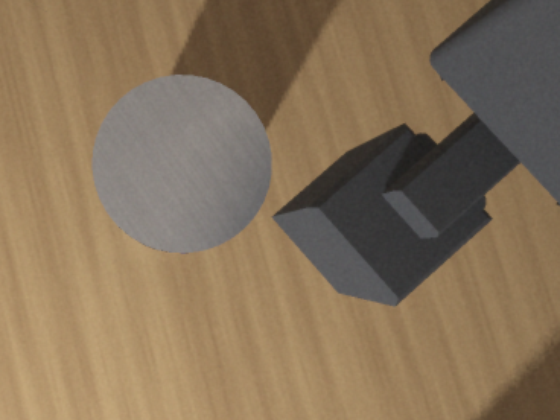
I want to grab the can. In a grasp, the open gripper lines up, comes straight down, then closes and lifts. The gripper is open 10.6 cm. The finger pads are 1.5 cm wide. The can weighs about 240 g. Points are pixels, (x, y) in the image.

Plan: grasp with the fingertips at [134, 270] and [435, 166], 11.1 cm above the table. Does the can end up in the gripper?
No
